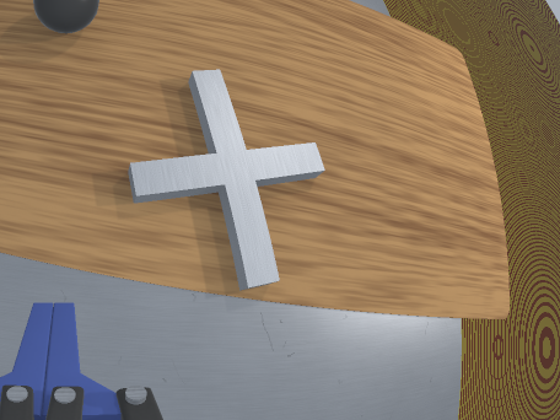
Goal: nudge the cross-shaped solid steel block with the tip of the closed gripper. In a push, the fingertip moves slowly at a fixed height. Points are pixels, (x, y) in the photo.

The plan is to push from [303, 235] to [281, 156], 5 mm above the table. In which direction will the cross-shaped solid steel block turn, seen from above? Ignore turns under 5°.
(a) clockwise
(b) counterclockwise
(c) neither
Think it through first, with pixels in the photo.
In the photo, it goes mostly up.
The center of mass is at [232, 171].
The push's line passes right of the center of mass.
Pushing up, right of the center of mass, turns it counterclockwise.
Answer: b
